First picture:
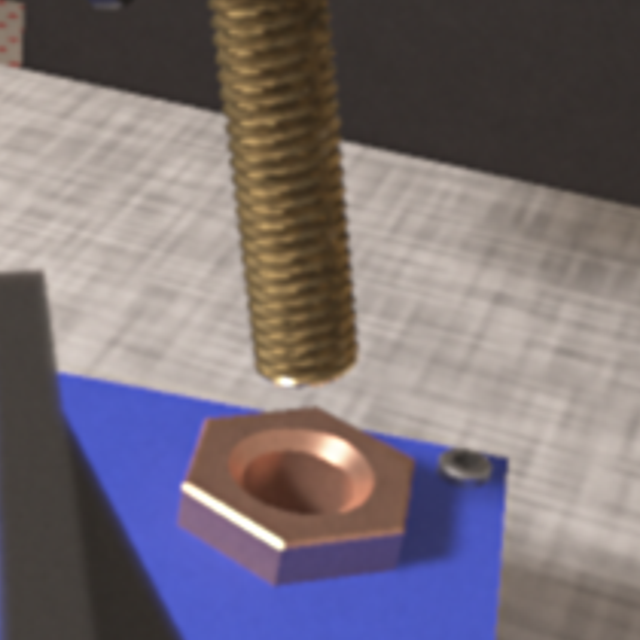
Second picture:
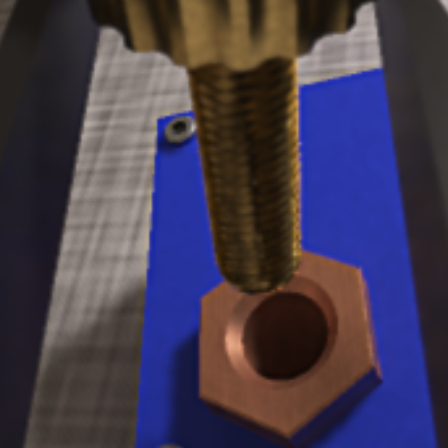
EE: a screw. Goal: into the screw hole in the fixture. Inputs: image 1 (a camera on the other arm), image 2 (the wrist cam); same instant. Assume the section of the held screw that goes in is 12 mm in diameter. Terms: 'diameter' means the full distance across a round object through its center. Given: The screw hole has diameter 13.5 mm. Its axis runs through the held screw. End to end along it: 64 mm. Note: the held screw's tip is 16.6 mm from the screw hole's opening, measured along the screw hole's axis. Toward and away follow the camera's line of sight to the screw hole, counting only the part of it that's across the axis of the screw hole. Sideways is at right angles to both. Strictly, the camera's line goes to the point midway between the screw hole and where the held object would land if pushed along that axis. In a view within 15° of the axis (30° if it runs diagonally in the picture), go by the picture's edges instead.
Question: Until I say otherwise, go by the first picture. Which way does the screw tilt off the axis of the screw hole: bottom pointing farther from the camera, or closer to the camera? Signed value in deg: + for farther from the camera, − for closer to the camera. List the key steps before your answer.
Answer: If it were straight, the screw would be seen about 58° from end-on
It's seen about 60° from end-on
Its upper end leans 60 - 58 = 2° farther from the camera, so its bottom points closer to the camera
Final answer: -2
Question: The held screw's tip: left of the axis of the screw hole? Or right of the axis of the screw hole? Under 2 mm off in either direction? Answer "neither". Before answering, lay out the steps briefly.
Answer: Bottom at (307, 362), screw hole at (300, 470)
Gap along the axis ≈ 16.6 mm
Pushed straight in, it lands at (286, 478)
Its miss has a component of 12.8 px left
Scale that way ≈ 8.52 px/mm
Offset = 12.8 / 8.52 = 1.5 mm
Final answer: neither
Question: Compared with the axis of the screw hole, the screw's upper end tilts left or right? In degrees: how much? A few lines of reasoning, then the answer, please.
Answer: Bottom at (307, 362)
30 mm back along its center line: (281, 114)
If it were straight, that would be at (350, 117)
The difference has a component of 69.3 px left
At about 9.87 px/mm, that's 69.3 / 9.87 = 7.0 mm
Its upper end leans asin(7.0 / 30) = 13° that way, so its bottom points right
Final answer: left, 13°
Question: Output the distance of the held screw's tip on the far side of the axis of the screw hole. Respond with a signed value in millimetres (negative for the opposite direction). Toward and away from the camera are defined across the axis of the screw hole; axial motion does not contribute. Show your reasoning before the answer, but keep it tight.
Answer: The first picture: bottom at (307, 362), screw hole at (300, 470)
The second picture: bottom at (258, 256), screw hole at (281, 329)
Let g be the gap along the axis, d the offset away from the first picture's camera, and s the offset to the right in the first picture
s ≈ -1.5 mm
In the first picture it looks 12.2 mm out along the axis: 0.81 g + 0.59 d = 12.2
In the second picture it looks 9.3 mm out along the axis: 0.49 g - 0.8 d + 0.34 s = 9.3
Solving: g = 16.6 mm, d = -2.1 mm
Final answer: -2.1
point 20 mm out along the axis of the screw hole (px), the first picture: (326, 329)
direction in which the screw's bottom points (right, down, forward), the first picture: [0.21, 0.83, 0.52]
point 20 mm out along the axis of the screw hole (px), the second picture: (241, 260)
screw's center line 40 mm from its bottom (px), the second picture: (241, 51)
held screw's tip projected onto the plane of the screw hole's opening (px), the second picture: (289, 313)
